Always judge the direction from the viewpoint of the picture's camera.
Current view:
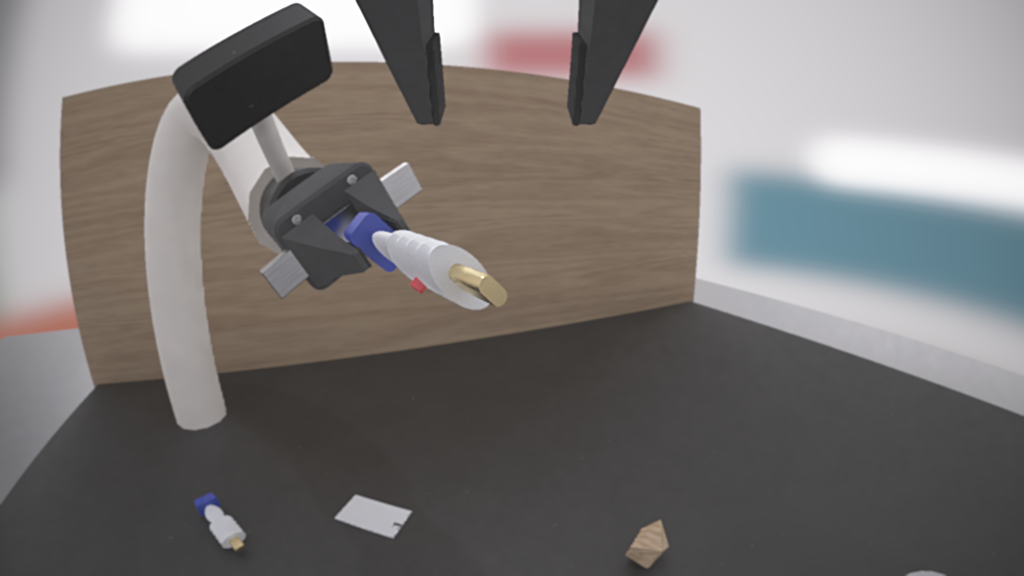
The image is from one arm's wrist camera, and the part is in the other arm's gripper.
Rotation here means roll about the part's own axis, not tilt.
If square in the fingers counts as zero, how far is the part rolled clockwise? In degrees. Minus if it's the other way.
-16
